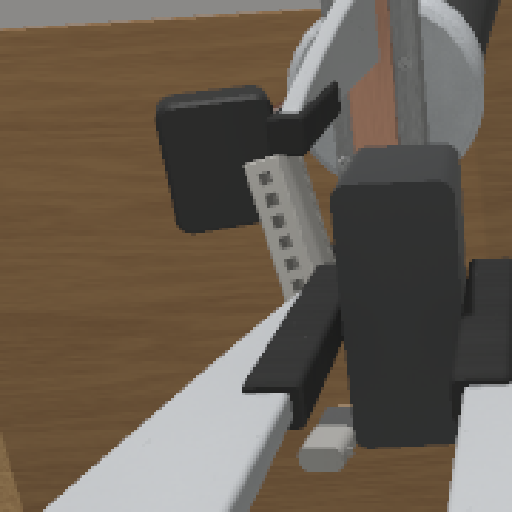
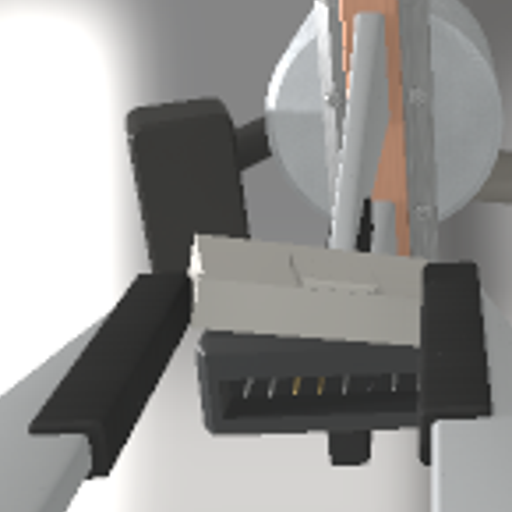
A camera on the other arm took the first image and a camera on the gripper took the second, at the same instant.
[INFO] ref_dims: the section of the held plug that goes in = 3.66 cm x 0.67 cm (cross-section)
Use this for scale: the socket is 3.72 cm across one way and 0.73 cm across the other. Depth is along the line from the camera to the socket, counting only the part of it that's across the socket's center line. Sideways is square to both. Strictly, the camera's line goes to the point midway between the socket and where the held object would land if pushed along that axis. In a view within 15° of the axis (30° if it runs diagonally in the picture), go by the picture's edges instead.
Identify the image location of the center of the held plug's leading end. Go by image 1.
(288, 253)
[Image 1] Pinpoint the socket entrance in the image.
(422, 260)
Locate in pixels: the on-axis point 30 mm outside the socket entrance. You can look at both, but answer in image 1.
(431, 210)
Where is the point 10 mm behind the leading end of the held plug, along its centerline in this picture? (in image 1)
(301, 248)
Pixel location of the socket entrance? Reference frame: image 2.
(331, 395)
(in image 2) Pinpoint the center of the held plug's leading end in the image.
(311, 266)
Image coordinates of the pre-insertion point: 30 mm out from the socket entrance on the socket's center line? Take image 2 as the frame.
(310, 497)
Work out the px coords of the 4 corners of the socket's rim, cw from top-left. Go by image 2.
(218, 380), (440, 371), (442, 410), (222, 419)
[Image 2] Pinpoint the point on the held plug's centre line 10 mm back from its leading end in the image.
(322, 290)
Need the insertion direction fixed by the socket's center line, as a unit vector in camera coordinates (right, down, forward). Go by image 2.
[-0.03, -0.32, 0.95]
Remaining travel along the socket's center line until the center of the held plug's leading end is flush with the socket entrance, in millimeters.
5 mm
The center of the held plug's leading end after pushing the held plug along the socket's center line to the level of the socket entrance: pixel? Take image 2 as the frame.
(315, 254)
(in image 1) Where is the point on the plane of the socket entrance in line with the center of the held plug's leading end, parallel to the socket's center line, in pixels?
(282, 263)
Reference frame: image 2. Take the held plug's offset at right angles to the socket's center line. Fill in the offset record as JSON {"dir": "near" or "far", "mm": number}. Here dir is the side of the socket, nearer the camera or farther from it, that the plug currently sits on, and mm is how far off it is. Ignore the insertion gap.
{"dir": "near", "mm": 24}
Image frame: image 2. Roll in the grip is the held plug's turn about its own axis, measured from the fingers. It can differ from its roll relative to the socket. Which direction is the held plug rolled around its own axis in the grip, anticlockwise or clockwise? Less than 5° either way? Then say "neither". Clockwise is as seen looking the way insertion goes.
Clockwise
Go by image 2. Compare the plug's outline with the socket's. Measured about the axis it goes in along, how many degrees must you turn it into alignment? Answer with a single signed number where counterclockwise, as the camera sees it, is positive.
+14 degrees
